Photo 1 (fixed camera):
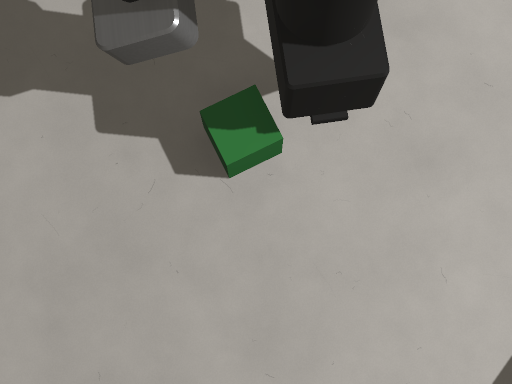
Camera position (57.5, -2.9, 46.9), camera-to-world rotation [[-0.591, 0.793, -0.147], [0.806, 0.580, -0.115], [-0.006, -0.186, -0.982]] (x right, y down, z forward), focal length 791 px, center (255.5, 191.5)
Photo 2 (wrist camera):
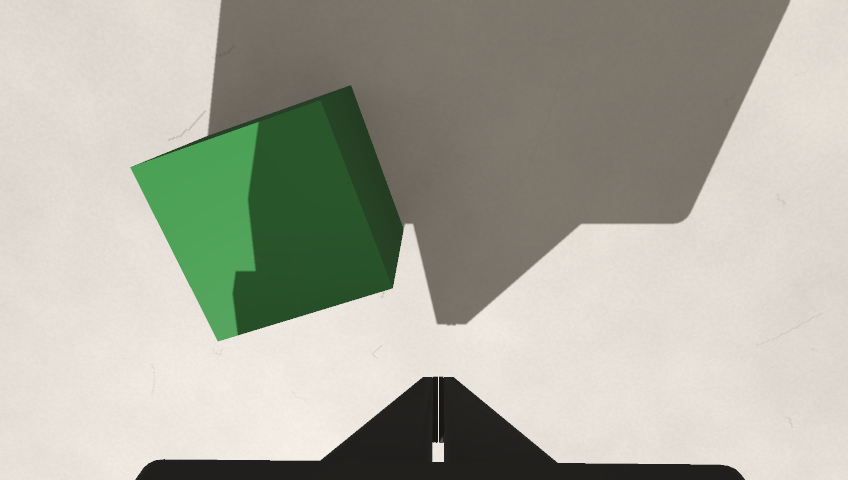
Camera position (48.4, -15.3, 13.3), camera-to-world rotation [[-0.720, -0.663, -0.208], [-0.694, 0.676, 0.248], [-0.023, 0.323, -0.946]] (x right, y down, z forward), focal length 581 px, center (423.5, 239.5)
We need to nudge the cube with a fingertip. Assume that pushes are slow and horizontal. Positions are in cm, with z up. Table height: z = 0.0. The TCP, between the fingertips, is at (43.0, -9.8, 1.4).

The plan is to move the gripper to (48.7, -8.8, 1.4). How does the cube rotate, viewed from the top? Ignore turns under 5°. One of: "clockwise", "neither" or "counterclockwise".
clockwise

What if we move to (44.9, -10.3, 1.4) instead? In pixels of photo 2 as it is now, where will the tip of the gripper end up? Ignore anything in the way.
(394, 319)

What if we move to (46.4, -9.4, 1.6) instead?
(316, 309)

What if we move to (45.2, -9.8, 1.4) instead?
(369, 327)
